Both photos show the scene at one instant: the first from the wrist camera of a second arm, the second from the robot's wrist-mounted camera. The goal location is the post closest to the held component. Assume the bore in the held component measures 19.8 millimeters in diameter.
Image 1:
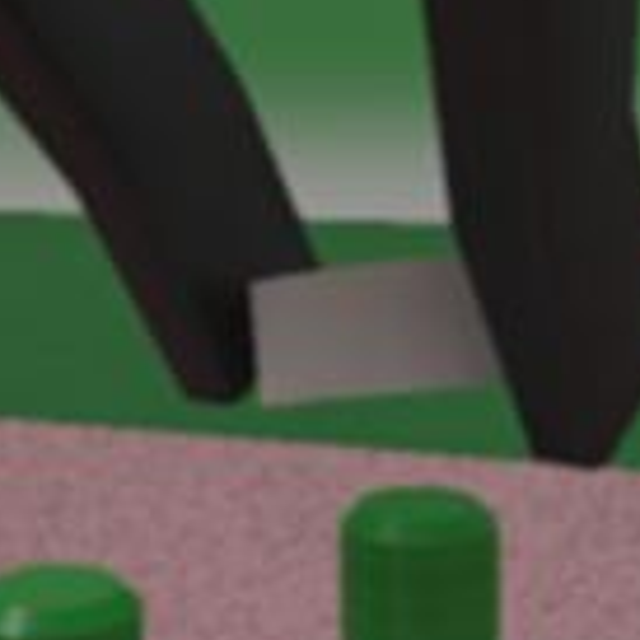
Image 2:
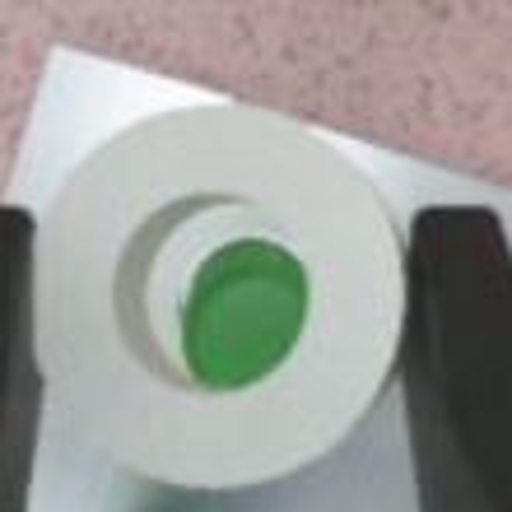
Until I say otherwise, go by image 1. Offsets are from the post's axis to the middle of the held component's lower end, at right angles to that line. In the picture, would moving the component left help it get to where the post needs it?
Yes

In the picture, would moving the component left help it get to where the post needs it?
Yes

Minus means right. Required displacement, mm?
1.3 mm

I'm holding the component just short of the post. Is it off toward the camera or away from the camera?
It's off away from the camera.

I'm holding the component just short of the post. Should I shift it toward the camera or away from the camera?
I should shift it toward the camera.

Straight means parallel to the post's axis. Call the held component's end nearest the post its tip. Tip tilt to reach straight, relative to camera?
13° away from the camera.

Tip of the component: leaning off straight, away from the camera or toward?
Toward

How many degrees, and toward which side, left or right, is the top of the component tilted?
6 degrees, left
